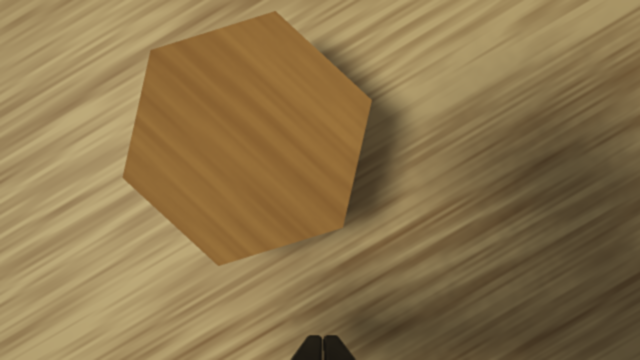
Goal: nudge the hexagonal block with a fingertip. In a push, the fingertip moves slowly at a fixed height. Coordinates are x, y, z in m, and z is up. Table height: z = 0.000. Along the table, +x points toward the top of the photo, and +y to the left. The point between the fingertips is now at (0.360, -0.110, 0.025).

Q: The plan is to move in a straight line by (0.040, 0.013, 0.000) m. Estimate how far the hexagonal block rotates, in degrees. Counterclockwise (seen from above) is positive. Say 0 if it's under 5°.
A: 0
